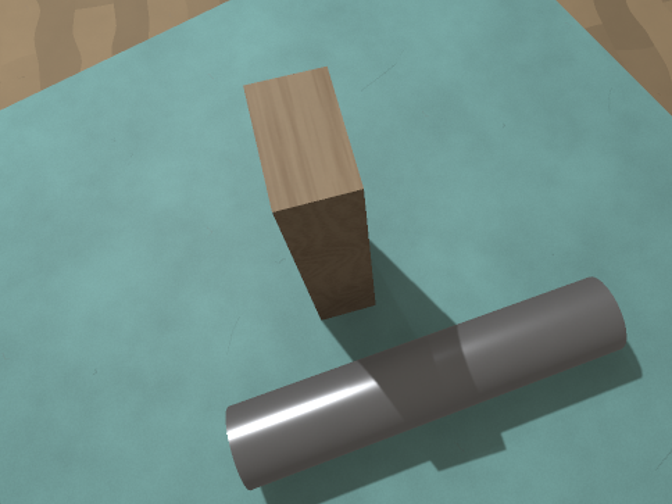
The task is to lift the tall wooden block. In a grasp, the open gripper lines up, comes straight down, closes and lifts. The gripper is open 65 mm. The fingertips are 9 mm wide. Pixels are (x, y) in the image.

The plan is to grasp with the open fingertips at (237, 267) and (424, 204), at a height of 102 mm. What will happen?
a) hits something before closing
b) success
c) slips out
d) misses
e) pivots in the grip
b
